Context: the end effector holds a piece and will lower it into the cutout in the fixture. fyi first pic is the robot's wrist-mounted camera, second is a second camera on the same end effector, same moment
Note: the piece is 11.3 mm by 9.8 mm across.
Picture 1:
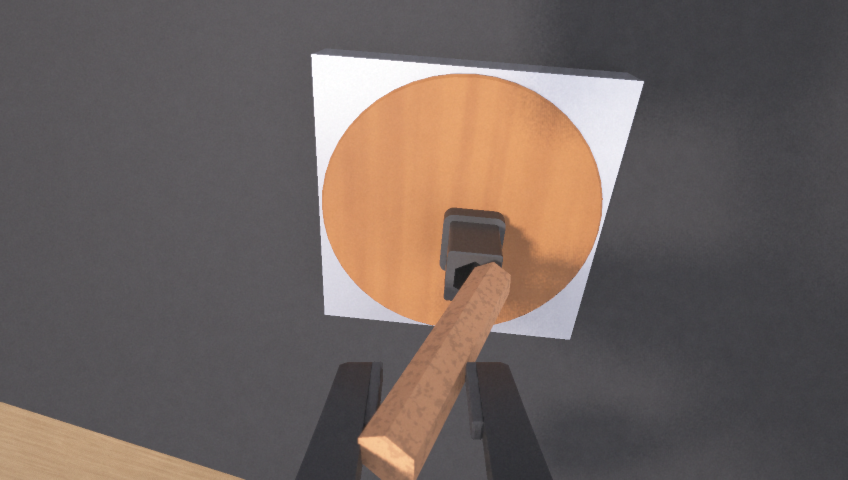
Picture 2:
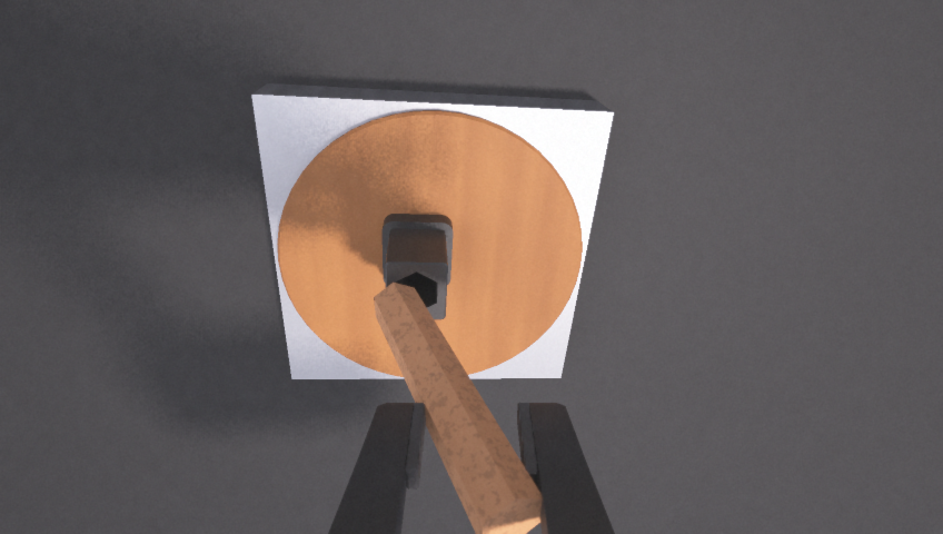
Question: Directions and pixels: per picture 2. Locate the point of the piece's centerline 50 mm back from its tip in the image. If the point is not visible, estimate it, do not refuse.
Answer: (485, 470)
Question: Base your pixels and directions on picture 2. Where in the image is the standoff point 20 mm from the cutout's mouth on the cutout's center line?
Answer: (414, 345)
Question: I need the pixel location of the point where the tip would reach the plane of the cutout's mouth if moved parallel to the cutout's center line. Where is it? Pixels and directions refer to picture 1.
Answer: (491, 276)
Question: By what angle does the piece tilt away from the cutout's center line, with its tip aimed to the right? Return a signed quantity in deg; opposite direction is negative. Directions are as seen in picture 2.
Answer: -19
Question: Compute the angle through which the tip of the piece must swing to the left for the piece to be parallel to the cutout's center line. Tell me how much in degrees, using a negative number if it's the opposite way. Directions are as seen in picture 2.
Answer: -19
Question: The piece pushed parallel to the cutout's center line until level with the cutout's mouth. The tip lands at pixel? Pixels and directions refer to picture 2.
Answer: (395, 297)
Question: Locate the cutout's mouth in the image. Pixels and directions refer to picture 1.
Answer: (472, 279)
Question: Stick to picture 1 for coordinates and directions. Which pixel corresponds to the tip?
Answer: (491, 280)
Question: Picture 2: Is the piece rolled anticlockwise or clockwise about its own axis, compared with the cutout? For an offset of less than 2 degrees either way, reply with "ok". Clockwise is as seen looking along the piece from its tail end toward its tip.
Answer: Anticlockwise
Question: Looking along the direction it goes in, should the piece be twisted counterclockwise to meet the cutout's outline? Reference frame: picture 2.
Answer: No.
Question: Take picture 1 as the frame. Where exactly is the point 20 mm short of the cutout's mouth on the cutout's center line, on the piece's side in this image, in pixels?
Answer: (473, 327)
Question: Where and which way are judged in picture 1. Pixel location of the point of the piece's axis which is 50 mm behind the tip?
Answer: (411, 417)
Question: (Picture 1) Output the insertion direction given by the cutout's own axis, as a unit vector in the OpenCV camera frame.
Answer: [0.08, -0.48, 0.87]
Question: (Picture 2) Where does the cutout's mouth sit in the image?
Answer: (416, 292)
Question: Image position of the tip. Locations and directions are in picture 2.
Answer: (395, 302)
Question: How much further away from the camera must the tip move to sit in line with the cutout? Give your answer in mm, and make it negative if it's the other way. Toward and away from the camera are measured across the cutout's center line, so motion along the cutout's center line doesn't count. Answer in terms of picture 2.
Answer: -1.8
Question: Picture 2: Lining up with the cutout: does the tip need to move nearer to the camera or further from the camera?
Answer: Nearer
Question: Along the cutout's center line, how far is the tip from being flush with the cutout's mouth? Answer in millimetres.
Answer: 1.9 mm
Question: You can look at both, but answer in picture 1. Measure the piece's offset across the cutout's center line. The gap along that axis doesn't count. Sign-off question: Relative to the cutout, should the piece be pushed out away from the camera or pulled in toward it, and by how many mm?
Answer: Out away from the camera, 0.7 mm
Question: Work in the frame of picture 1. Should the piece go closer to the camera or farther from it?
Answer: Farther
